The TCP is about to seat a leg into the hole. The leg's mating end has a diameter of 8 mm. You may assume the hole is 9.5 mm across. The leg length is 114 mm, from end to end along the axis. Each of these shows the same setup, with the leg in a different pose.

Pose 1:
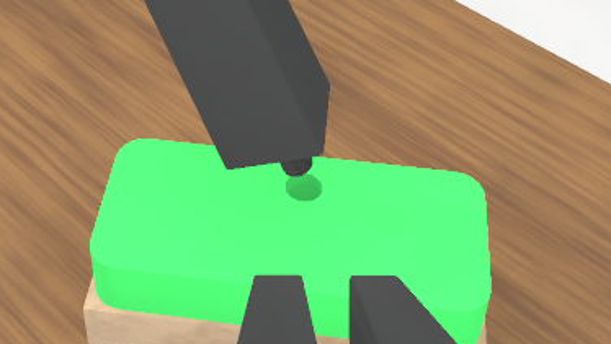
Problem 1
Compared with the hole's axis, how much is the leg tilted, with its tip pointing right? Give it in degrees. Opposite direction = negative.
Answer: 21
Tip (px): [298, 165]
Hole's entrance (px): [303, 186]
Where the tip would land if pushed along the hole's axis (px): [296, 192]

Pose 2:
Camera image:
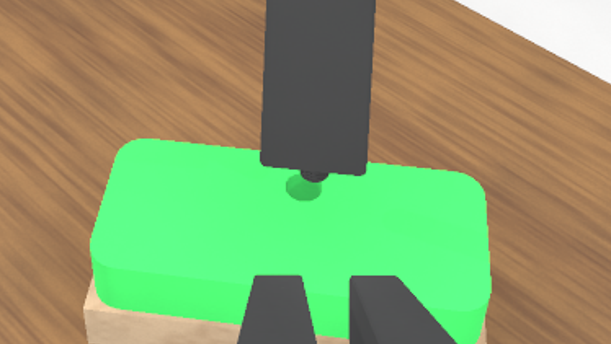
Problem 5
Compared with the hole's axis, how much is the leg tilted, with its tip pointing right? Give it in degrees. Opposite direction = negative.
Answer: 1
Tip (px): [314, 170]
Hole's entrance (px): [303, 186]
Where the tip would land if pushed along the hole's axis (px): [312, 195]
